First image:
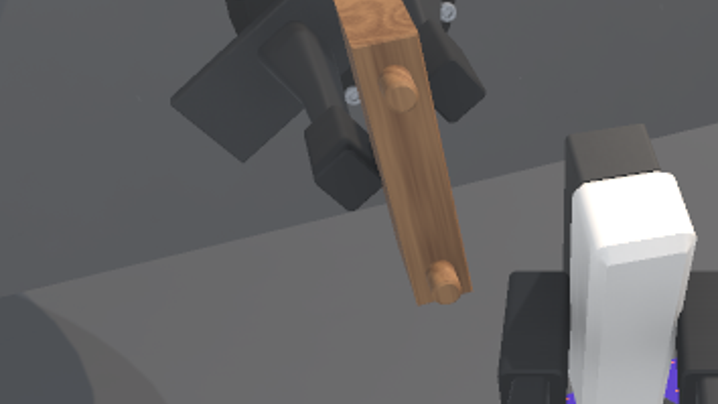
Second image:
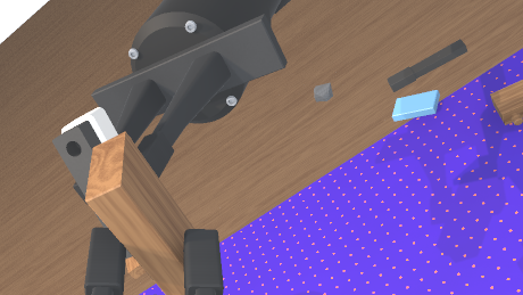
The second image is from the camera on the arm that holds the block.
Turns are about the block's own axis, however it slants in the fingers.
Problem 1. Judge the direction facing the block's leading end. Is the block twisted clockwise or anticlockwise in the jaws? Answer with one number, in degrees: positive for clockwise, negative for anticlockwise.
31
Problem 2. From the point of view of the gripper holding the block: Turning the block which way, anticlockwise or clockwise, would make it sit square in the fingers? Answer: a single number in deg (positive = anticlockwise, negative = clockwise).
-31
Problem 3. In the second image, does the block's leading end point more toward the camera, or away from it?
away
